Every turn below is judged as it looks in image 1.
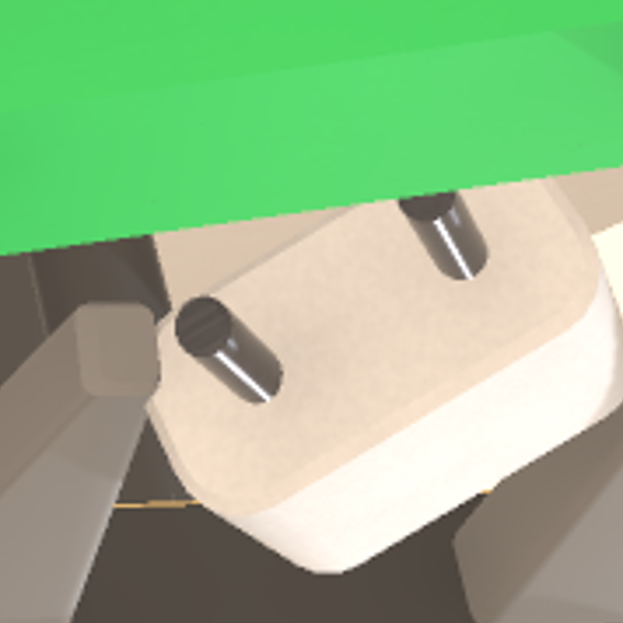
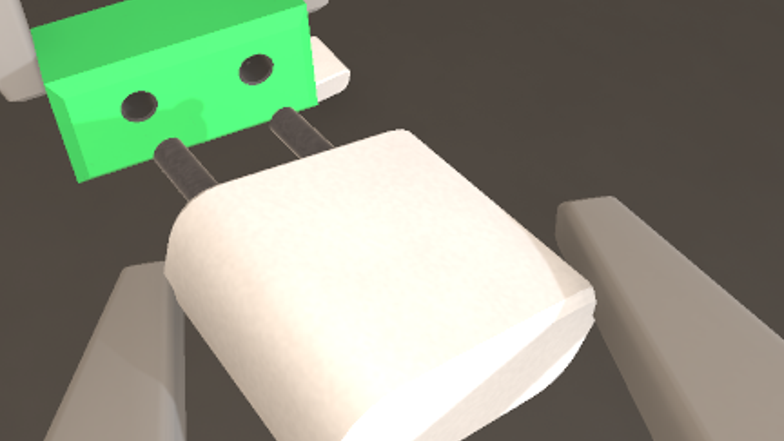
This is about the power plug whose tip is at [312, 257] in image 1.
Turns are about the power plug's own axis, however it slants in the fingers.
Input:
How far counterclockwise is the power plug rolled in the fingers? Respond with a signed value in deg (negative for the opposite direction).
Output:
20

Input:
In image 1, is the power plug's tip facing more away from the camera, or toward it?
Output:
Toward
